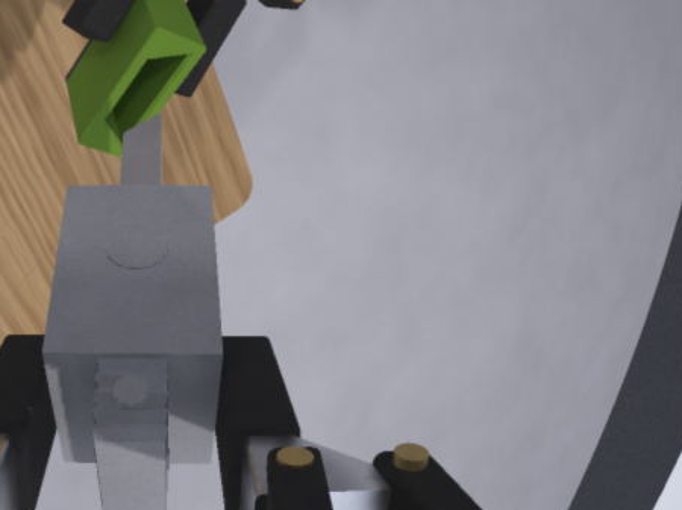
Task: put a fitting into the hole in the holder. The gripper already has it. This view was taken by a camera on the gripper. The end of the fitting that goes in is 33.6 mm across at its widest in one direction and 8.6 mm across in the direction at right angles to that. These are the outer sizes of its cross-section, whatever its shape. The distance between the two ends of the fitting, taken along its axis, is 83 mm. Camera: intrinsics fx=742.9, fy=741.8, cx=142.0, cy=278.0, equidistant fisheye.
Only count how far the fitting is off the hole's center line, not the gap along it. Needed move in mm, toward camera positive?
-4.5 mm

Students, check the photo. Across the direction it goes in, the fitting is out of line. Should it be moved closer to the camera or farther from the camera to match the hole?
Farther

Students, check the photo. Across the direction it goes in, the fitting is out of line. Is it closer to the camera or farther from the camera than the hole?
Closer

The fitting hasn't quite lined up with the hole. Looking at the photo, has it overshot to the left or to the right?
It has overshot to the left.

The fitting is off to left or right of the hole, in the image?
Left

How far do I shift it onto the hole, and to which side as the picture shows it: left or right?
4.3 mm to the right

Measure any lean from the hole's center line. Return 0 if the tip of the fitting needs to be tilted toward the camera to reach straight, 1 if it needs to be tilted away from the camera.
0

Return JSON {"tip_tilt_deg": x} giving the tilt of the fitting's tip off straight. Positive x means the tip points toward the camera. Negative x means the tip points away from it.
{"tip_tilt_deg": -10}

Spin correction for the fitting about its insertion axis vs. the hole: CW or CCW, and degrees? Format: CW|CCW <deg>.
CW 32

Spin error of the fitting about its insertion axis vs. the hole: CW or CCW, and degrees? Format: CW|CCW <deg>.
CCW 32

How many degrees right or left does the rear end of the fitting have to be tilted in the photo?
10° right.

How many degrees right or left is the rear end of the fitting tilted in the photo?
10° left.

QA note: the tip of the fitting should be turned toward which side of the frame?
Left
